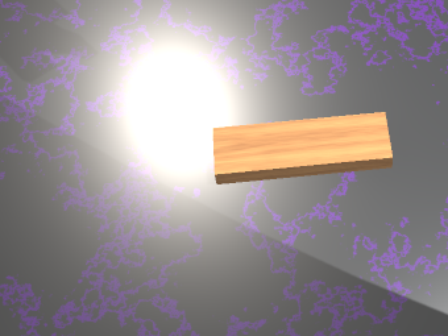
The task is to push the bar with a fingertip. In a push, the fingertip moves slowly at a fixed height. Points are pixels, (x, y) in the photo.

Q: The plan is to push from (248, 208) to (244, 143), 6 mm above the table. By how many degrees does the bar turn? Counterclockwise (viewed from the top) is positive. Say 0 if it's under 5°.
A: -27
